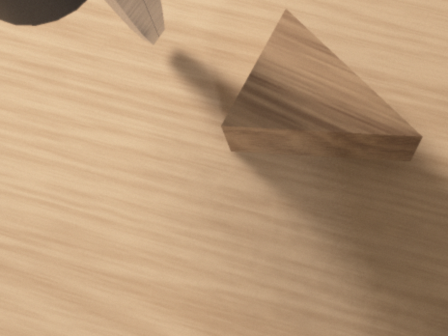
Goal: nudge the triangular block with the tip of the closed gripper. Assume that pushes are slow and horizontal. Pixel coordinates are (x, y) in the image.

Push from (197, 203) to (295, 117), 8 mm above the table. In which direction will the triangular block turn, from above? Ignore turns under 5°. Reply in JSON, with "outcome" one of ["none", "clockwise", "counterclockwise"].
{"outcome": "clockwise"}
